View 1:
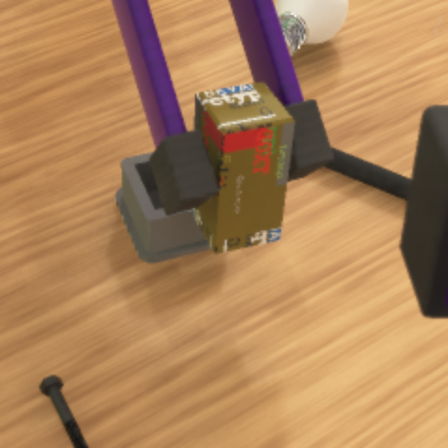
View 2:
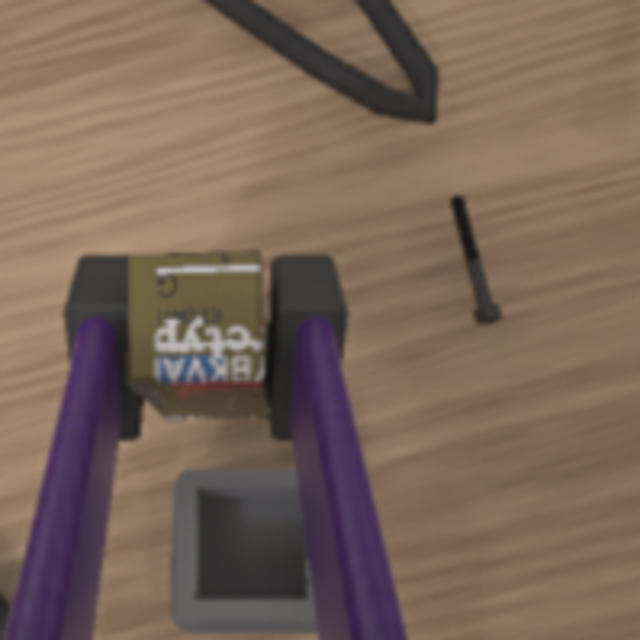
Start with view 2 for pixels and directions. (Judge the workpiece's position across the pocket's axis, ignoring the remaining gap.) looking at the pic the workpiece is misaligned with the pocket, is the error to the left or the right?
to the left
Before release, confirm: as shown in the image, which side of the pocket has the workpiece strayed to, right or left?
Left
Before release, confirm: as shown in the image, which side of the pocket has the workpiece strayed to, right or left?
Left
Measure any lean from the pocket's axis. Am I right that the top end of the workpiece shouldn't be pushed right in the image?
No
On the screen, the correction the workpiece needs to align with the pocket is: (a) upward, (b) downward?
(b) downward
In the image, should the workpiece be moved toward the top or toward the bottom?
Bottom
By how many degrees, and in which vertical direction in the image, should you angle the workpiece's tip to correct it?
6° down
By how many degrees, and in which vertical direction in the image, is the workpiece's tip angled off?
6° up
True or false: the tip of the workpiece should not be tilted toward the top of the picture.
True
